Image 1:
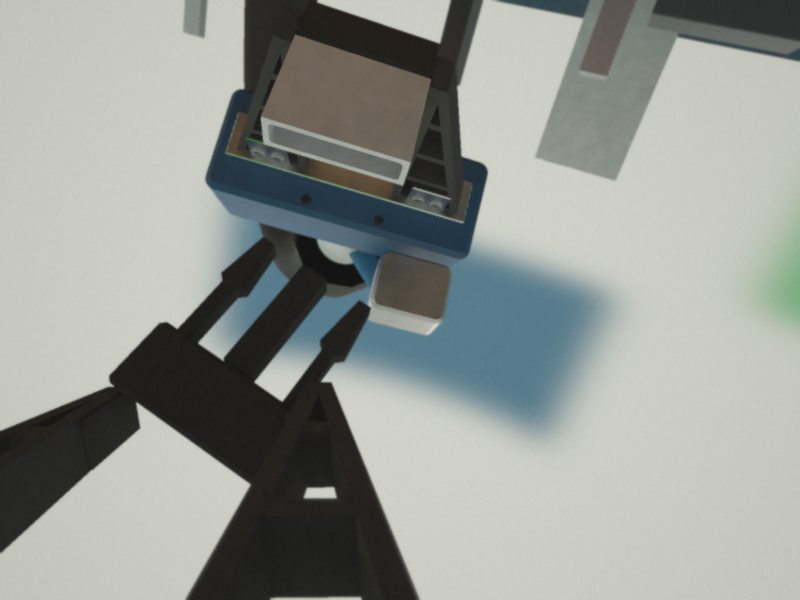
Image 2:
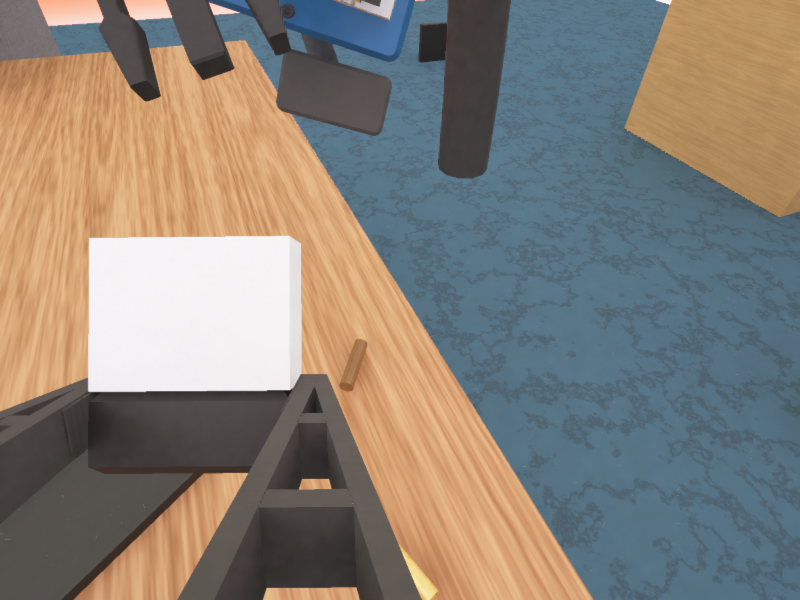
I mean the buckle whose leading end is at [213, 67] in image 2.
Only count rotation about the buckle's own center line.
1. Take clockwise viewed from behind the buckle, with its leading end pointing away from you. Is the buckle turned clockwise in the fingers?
Yes
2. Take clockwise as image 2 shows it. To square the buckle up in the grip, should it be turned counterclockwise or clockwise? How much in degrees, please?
12° clockwise
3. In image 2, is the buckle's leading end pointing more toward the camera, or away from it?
Toward
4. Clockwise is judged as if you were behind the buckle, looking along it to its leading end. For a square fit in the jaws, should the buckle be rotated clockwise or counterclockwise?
Counterclockwise
